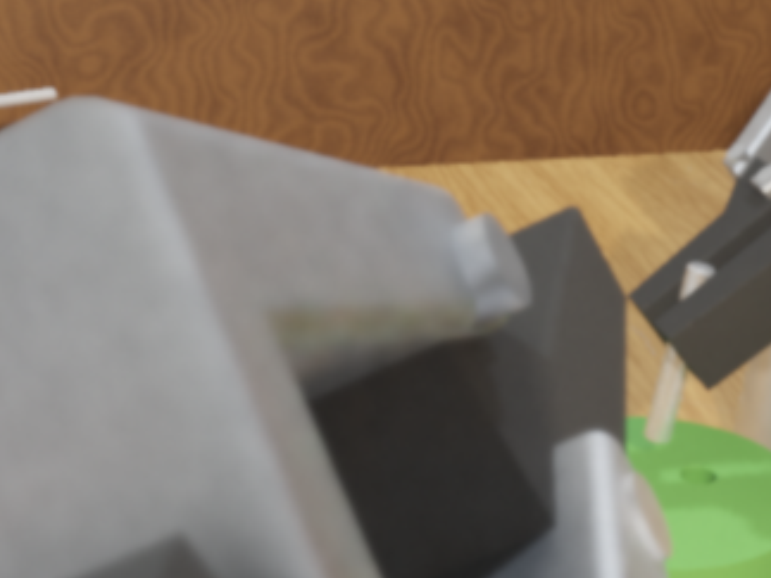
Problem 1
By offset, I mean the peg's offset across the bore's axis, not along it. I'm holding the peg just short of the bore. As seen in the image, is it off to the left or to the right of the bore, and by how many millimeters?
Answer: To the left, 10 mm
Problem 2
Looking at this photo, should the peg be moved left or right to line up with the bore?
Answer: It should be moved right.
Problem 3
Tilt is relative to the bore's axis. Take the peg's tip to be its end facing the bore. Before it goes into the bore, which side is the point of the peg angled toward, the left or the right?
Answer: It's angled toward the left.
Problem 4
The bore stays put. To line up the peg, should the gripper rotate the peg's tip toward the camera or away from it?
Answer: Rotate the tip 5.1° away from the camera.
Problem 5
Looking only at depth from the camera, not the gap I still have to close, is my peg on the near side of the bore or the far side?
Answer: It's on the near side.
